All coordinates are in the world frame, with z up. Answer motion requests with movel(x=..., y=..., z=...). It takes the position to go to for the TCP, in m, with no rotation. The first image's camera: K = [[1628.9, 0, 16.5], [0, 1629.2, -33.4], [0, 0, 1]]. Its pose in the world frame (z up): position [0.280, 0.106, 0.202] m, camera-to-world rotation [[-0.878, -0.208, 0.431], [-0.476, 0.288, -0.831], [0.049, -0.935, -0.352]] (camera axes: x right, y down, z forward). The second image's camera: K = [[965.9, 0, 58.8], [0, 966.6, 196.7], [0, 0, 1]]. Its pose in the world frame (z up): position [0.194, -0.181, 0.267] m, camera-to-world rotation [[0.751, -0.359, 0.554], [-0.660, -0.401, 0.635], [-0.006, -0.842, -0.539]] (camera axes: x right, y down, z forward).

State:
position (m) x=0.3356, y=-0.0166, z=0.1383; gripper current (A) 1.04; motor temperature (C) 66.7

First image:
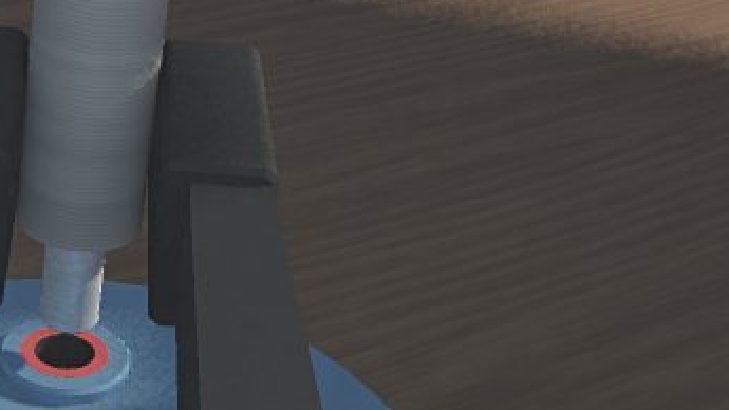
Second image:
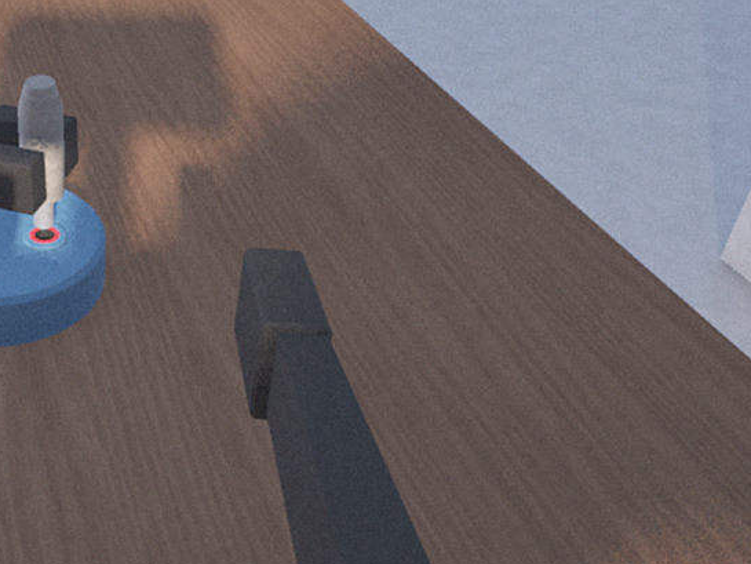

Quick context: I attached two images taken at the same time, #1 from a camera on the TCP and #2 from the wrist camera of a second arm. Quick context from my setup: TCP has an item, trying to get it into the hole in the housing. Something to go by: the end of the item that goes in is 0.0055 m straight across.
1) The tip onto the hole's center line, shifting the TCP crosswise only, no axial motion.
movel(x=0.3357, y=-0.0166, z=0.1383)
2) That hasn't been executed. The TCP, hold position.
movel(x=0.3356, y=-0.0166, z=0.1383)
